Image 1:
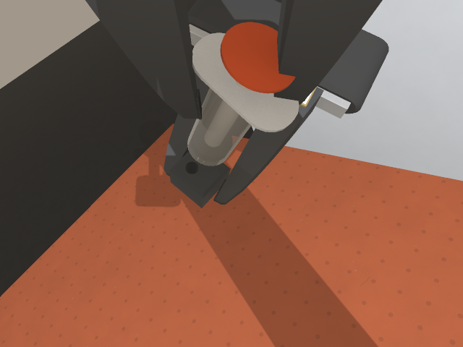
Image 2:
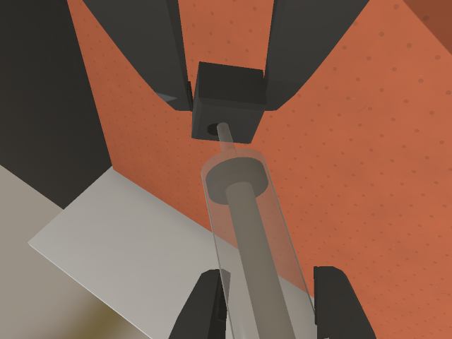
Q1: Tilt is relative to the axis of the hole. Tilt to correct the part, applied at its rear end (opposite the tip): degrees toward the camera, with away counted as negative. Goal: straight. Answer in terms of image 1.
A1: -2.3°
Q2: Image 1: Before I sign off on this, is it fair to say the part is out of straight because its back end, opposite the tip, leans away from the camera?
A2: No
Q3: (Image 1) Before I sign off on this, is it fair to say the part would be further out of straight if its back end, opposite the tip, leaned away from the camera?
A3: No
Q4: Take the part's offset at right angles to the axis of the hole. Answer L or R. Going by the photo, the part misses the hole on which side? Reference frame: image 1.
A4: R
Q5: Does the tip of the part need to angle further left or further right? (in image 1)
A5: Further right
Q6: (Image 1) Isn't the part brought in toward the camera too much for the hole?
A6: No
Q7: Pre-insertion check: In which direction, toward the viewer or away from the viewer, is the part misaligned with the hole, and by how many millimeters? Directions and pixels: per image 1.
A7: Away from the viewer, 4.2 mm
